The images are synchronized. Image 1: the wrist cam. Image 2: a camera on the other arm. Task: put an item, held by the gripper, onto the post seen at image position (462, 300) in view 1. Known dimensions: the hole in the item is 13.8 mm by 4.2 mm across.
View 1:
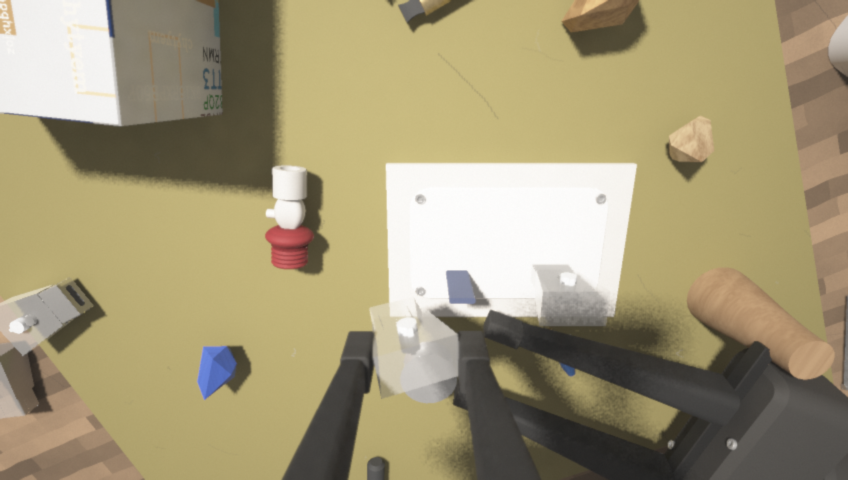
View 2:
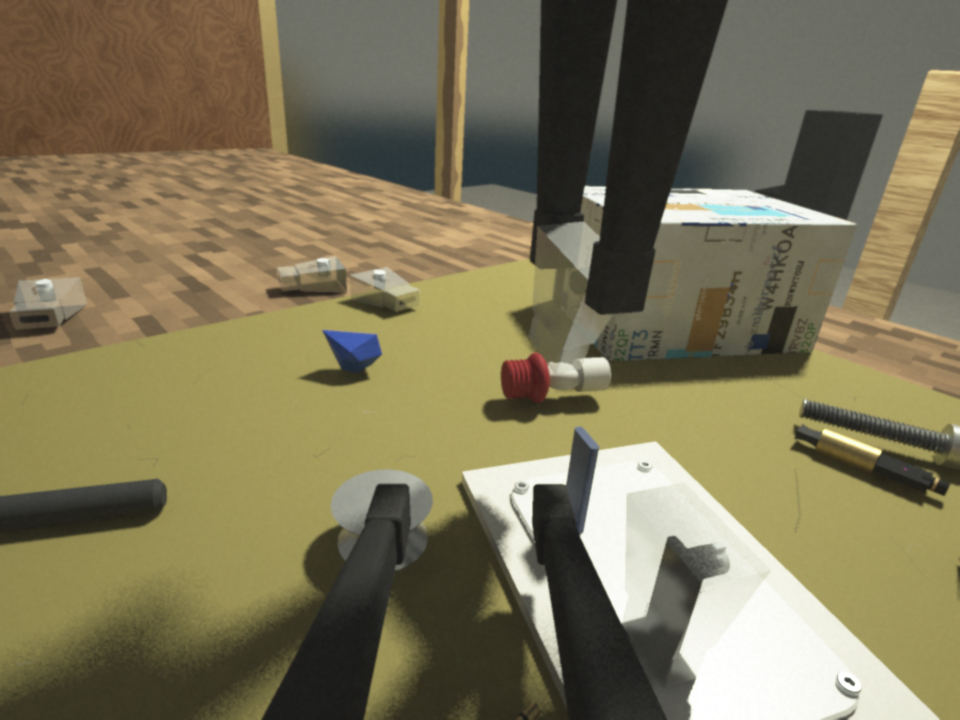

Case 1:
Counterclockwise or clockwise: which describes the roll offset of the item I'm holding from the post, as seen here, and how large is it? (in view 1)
Counterclockwise, 7°.
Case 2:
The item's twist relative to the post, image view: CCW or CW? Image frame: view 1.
CCW
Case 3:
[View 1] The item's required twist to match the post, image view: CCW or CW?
CW
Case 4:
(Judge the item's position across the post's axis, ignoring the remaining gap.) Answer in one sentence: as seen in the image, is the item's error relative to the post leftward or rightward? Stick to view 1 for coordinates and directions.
Its error is leftward.
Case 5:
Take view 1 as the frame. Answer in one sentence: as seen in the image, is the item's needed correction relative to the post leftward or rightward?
Its needed correction is rightward.
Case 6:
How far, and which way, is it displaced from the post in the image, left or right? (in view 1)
32.1 mm left
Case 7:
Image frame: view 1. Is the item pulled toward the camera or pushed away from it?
pulled
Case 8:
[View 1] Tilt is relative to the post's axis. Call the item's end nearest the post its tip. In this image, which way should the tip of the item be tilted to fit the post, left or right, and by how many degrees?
Right, 16 degrees
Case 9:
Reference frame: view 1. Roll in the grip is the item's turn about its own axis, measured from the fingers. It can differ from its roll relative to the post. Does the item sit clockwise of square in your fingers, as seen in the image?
No
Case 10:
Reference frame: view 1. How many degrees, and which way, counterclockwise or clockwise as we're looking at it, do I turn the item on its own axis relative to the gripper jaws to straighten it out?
7 degrees clockwise
